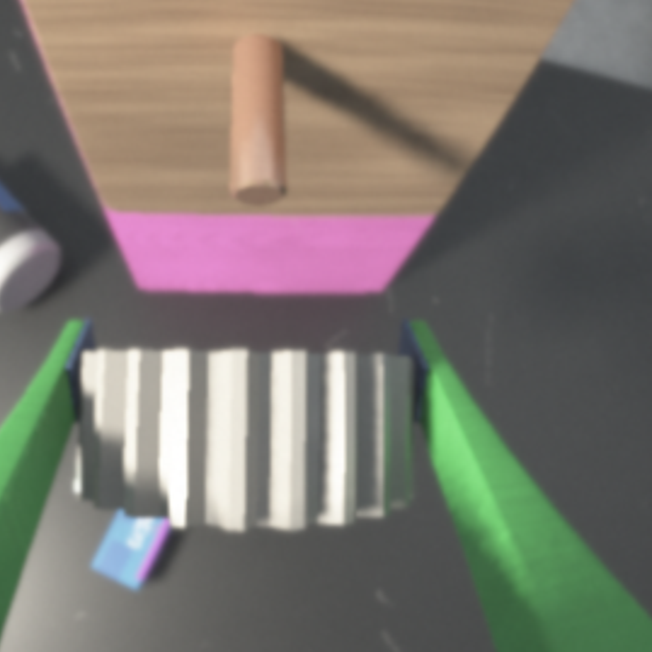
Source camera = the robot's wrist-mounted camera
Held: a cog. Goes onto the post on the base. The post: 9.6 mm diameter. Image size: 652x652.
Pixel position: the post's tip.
(258, 195)
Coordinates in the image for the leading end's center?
(247, 363)
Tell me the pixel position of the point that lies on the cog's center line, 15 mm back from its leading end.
(245, 451)
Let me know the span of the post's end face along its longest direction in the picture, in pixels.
48
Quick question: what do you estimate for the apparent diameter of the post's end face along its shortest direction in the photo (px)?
21
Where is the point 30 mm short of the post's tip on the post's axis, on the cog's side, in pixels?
(258, 371)
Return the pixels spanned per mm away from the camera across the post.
2.6
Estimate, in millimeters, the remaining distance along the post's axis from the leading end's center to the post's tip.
26.9 mm
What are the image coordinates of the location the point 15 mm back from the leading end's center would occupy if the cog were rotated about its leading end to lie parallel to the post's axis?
(246, 451)
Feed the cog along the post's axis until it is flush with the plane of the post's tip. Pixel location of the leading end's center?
(248, 217)
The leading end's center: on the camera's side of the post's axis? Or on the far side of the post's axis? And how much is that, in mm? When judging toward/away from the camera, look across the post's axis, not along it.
9.2 mm to the far side
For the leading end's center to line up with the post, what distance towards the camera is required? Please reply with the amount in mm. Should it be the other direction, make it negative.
9.2
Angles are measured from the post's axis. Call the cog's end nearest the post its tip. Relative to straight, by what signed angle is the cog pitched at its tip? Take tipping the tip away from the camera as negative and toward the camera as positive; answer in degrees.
+7°
